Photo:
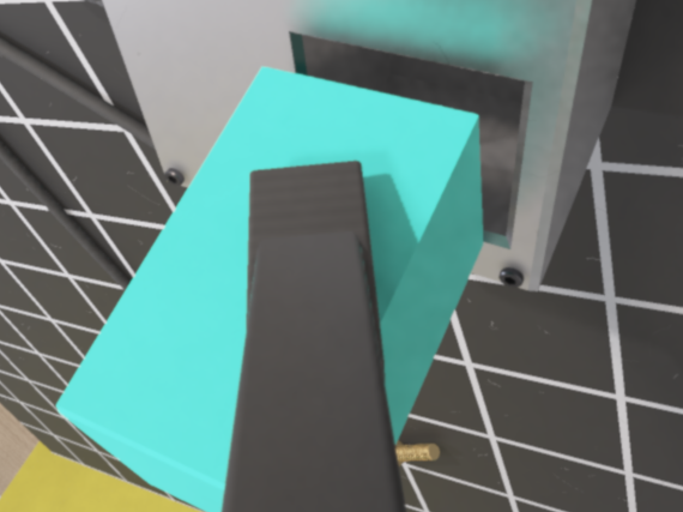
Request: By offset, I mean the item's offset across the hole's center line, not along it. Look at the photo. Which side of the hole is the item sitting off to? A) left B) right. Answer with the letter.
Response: A

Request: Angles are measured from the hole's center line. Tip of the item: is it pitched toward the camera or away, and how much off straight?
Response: Toward, 8°

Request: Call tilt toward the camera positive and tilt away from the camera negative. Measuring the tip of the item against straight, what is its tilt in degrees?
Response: +8°

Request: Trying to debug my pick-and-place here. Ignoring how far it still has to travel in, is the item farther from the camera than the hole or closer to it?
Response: Farther

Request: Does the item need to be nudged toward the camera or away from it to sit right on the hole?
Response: Toward it

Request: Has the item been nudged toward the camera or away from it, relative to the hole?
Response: Away from it

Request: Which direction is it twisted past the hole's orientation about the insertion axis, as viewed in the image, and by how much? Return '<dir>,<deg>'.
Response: counterclockwise,2
